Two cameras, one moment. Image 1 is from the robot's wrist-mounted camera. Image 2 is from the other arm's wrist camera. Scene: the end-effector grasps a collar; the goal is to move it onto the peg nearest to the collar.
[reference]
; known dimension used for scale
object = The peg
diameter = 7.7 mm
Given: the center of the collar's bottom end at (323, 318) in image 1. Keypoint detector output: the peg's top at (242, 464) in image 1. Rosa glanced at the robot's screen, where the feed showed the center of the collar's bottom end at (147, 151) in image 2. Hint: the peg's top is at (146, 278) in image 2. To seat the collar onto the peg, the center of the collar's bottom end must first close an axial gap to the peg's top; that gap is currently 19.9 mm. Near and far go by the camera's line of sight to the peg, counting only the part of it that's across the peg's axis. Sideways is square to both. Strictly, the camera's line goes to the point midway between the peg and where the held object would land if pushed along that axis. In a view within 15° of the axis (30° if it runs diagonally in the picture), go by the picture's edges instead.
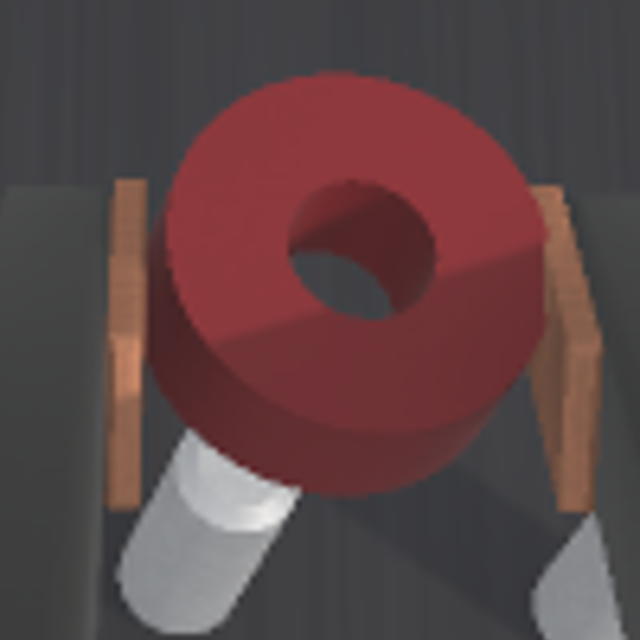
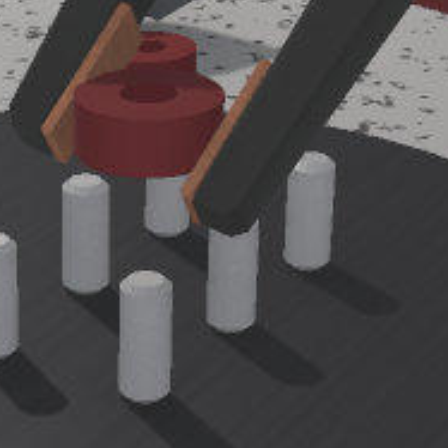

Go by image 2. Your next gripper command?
It's lined up and straight, so push it straight on.
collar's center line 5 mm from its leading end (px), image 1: (345, 278)
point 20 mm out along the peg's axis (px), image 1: (323, 319)
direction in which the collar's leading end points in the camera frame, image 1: [-0.23, 0.49, 0.84]
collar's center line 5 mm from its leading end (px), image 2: (148, 117)
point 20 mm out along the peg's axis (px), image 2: (147, 150)
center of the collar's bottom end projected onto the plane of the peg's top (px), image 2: (145, 278)
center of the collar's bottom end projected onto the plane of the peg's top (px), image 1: (242, 462)
